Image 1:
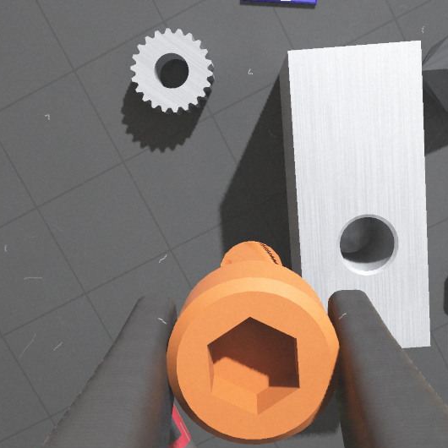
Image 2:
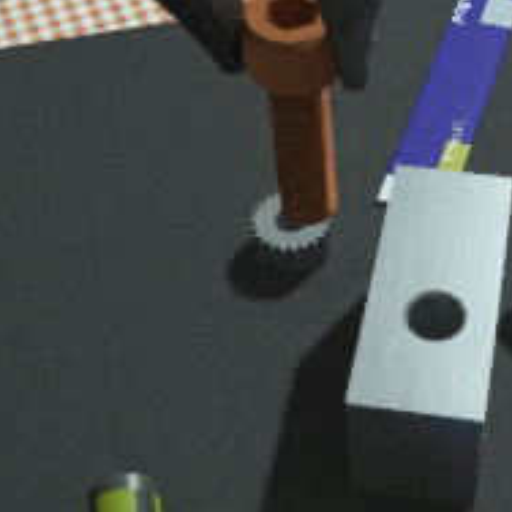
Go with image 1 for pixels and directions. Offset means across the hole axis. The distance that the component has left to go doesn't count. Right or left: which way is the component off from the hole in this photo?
It's off to the left.
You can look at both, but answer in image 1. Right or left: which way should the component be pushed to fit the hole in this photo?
It should be pushed to the right.
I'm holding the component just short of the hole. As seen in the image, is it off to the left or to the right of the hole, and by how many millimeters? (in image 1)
To the left, 37 mm
